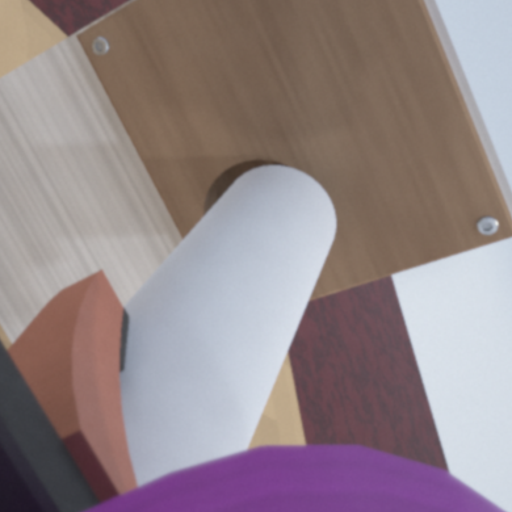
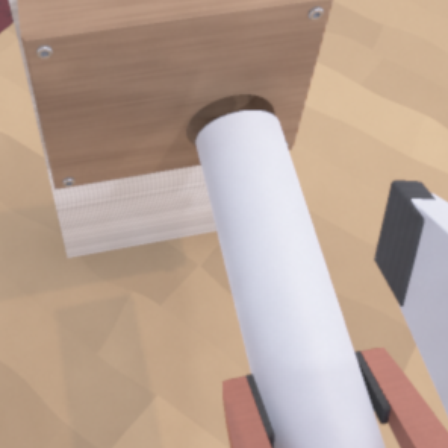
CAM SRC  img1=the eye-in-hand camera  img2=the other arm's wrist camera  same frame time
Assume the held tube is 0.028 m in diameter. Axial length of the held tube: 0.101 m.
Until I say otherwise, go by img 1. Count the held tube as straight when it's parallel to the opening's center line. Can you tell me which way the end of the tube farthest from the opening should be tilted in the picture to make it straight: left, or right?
Right
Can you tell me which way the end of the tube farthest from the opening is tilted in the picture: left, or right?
Left
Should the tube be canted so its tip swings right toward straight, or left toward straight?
Left
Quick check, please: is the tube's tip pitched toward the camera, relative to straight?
Yes
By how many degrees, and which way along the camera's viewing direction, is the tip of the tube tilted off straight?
3° toward the camera
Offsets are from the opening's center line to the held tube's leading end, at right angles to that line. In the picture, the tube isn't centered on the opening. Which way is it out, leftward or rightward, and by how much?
Rightward, 3.8 mm
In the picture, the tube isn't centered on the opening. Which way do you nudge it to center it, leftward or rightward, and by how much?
Leftward, 3.8 mm
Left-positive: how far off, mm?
-3.8 mm
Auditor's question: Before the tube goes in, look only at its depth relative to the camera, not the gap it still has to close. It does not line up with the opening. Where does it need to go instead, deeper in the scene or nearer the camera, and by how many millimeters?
Deeper in the scene, 4.9 mm
